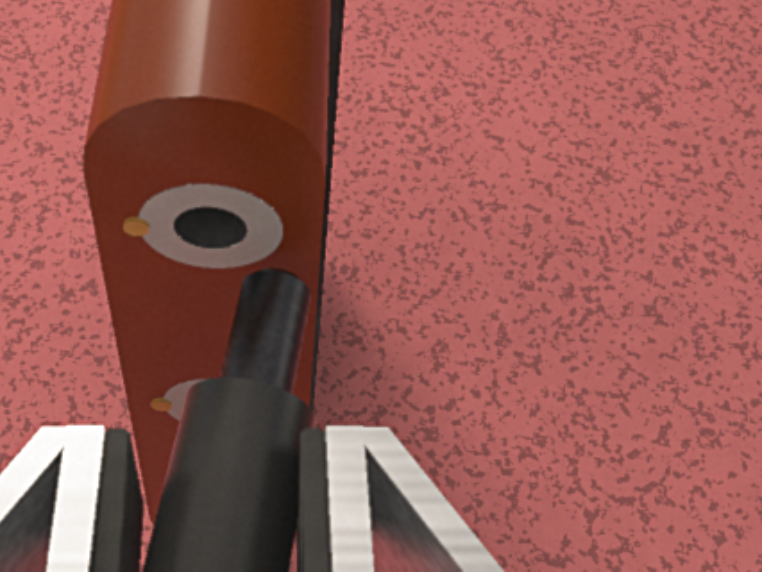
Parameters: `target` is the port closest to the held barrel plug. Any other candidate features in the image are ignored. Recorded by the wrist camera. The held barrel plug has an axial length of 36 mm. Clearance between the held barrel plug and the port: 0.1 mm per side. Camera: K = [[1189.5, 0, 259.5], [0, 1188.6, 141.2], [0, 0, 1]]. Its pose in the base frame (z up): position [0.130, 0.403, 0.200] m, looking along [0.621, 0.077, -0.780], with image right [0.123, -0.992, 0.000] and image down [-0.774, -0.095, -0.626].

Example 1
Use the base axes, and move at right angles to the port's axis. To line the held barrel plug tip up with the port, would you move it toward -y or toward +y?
+y
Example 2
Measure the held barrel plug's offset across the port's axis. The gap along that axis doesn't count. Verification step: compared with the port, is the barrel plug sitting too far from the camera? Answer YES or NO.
YES
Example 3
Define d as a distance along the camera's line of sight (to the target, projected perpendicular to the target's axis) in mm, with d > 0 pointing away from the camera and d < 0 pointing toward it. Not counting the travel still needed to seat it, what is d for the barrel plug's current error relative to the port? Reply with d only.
3.7
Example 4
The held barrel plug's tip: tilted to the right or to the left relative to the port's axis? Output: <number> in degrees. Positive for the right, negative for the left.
8
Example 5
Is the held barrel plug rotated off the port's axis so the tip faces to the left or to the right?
Right
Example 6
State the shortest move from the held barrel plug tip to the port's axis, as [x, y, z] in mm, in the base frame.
[-0.4, 5.3, 4.0]
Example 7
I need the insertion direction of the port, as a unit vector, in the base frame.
[1.00, 0.07, 0.00]
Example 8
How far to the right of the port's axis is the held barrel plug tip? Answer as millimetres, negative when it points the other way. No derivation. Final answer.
5.6
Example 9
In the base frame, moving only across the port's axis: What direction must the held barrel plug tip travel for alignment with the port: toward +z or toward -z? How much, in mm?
+z, 4.0 mm
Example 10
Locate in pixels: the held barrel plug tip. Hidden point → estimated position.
(278,281)
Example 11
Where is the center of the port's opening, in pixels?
(210,227)
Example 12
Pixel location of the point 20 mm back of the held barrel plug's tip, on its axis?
(224,530)
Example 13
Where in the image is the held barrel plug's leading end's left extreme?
(254,276)
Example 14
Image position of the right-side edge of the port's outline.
(247,230)
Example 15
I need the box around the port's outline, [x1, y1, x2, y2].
[173, 206, 247, 248]
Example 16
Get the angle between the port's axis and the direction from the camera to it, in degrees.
56 degrees
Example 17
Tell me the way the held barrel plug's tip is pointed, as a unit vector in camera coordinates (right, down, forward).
[0.19, -0.77, 0.60]
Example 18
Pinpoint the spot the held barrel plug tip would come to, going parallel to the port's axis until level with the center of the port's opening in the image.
(279,259)
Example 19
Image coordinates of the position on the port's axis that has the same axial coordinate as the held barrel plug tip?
(208,249)
